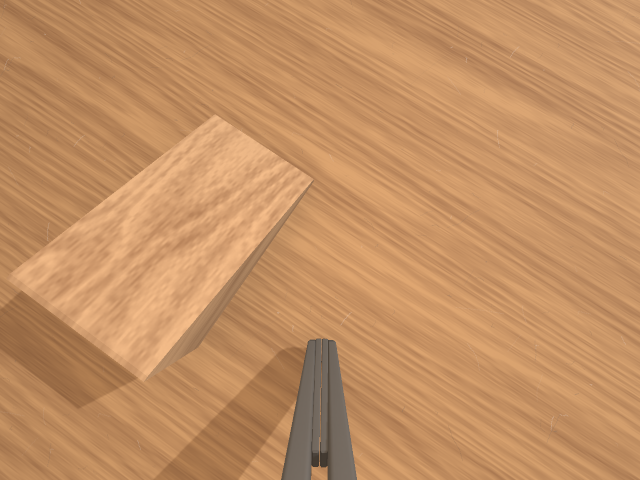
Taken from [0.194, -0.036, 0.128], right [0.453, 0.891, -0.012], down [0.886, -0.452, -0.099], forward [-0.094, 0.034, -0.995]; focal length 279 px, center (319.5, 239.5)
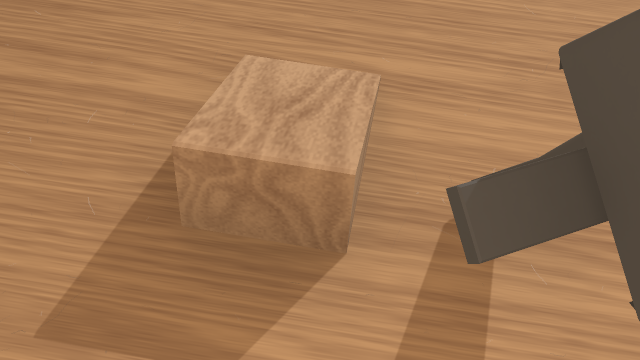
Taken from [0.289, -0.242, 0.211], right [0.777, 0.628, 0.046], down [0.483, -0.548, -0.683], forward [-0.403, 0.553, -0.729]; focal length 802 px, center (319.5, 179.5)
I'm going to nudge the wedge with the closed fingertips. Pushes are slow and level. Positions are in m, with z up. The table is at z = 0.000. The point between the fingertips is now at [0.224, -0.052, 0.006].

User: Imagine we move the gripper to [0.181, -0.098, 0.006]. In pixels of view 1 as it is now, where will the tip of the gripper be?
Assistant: [182, 305]

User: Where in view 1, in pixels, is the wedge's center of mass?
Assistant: [176, 249]

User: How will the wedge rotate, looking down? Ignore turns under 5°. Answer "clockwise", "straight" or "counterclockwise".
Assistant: clockwise

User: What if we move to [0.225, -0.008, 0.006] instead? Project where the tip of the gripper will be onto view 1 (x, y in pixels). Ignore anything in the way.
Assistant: [415, 300]

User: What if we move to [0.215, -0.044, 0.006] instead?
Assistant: [329, 318]

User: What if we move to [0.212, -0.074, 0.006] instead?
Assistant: [262, 344]

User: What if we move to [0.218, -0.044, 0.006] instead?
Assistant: [332, 326]
